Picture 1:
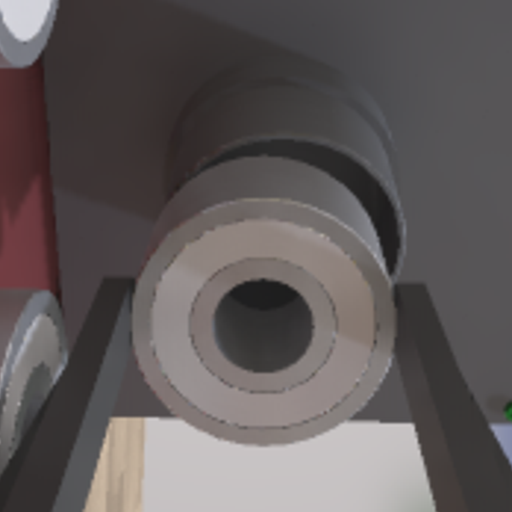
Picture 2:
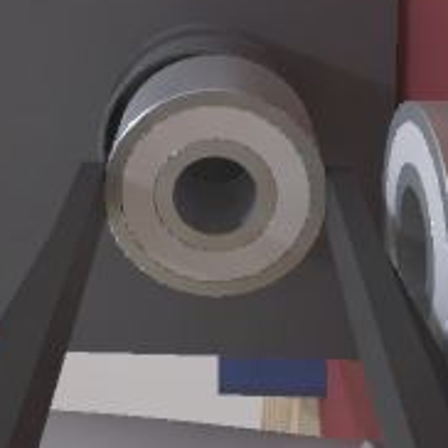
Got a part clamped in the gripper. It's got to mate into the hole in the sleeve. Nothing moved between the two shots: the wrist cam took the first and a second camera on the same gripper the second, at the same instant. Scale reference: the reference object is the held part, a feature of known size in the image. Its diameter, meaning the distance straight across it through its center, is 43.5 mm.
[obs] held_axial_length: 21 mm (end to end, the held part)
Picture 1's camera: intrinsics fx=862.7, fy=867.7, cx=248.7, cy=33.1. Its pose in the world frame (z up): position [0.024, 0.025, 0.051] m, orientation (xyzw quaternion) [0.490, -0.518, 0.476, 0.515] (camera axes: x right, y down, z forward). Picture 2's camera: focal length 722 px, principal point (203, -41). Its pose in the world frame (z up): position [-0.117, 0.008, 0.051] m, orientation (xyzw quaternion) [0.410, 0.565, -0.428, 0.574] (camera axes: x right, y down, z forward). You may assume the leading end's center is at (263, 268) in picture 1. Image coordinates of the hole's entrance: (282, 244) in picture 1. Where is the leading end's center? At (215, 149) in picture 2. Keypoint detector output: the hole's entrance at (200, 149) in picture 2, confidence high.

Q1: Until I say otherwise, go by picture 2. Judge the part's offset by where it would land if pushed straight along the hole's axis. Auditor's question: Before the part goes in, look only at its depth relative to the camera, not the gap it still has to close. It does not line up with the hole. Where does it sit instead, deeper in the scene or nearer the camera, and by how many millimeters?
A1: Nearer the camera, 2.0 mm

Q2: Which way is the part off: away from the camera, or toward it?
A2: toward

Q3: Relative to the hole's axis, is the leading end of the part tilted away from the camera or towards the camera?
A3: Towards

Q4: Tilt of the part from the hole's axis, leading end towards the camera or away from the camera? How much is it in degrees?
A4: Towards, 9°

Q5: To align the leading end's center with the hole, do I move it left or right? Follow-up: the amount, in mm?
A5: Left, 3.5 mm

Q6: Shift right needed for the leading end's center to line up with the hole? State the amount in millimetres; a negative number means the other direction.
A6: -3.5

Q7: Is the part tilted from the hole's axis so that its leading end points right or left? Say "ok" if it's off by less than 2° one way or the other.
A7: ok
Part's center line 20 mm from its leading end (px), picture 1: (263, 324)
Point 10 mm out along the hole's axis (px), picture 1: (283, 276)
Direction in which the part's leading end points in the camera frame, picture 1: [0.02, -0.18, 0.98]
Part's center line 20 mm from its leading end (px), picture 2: (215, 194)
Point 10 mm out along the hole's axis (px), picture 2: (198, 163)
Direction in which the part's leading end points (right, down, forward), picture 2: [0.02, -0.18, 0.98]
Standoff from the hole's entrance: 5.3 mm
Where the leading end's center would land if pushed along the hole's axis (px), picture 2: (216, 142)
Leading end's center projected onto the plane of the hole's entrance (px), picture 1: (263, 252)
